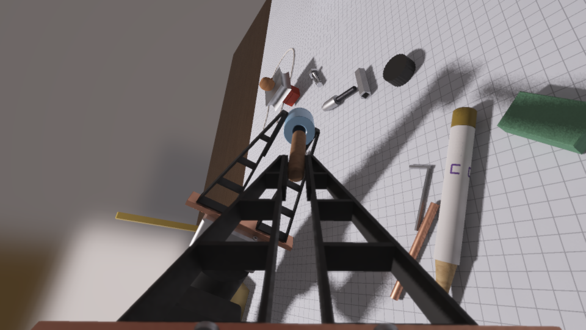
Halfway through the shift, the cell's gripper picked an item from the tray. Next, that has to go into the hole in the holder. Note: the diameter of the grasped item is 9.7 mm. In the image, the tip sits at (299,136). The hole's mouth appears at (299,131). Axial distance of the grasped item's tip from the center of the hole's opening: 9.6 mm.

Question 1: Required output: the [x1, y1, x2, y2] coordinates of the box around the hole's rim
[292, 125, 305, 138]
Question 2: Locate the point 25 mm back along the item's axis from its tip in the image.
(297,153)
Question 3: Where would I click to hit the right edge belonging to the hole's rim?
(306,131)
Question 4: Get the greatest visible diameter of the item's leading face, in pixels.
11
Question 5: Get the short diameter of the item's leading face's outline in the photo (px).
10
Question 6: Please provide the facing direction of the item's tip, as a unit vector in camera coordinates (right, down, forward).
[0.06, -0.52, 0.85]
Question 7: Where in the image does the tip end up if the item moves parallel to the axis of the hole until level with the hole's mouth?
(299,131)
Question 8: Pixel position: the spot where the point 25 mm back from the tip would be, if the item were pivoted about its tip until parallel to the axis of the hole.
(299,149)
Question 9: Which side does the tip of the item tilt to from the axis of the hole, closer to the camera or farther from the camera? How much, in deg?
6° closer
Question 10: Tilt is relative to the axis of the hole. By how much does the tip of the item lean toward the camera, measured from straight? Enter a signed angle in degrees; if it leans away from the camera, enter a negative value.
6°
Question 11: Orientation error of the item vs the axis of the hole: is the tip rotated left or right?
Right
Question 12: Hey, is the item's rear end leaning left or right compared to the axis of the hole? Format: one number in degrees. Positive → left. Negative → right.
2
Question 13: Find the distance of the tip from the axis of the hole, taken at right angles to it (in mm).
0.2
